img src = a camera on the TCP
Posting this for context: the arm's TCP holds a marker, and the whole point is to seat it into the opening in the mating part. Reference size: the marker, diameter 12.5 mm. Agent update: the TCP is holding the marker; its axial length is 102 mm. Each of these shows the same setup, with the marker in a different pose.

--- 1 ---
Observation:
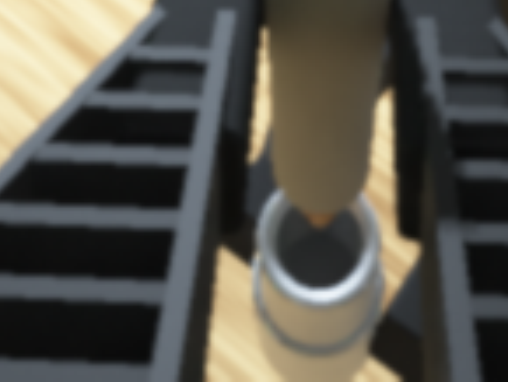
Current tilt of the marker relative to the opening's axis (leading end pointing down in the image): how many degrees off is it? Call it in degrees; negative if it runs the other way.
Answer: 0
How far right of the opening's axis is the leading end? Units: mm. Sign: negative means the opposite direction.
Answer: 0.0
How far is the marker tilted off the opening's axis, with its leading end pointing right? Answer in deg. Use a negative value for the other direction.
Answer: 0
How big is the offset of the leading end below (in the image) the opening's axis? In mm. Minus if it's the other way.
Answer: 0.0

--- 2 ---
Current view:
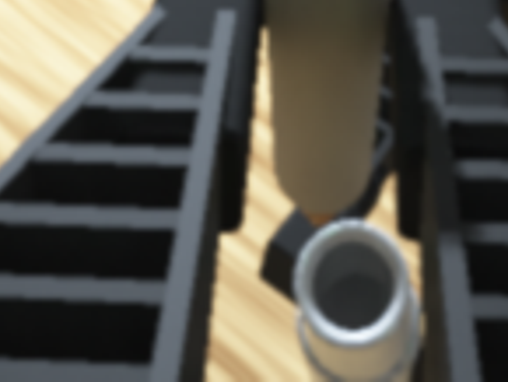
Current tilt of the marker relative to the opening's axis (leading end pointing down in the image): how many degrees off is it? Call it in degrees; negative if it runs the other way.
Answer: 0
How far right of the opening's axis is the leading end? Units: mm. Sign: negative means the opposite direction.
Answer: -3.5
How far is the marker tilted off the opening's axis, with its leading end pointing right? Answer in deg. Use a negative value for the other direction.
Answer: -4
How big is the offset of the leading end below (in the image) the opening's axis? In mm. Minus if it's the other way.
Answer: -1.0

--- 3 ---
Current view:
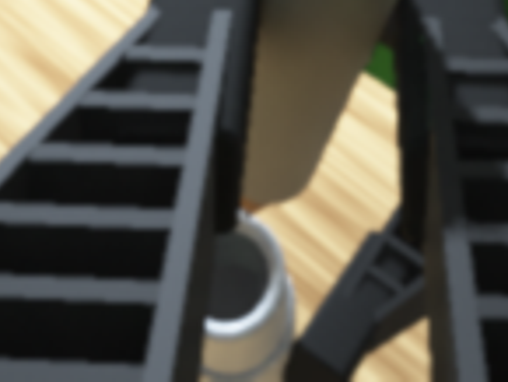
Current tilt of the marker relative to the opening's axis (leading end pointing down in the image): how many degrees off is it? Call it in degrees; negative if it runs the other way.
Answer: -1
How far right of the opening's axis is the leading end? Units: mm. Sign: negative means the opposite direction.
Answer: 3.8
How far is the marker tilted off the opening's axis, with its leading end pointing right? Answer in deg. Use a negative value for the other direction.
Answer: -8
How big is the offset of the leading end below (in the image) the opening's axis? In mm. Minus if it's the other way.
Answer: -2.5
